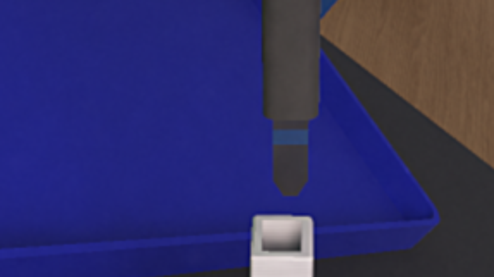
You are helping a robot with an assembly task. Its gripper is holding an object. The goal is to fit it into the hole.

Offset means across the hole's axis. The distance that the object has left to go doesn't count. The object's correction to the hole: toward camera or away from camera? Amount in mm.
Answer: Toward camera, 4 mm.

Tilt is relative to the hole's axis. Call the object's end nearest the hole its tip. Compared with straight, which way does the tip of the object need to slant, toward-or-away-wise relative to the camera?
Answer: Away from the camera

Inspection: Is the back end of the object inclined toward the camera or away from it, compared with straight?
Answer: The back end is inclined 2° away from the camera.

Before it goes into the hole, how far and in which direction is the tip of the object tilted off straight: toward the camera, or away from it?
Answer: 2° toward the camera

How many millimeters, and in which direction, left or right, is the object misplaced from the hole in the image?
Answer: 1 mm, right

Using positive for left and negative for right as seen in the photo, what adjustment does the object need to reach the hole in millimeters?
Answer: +1 mm

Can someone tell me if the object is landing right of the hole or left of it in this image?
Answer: It's landing right of it.
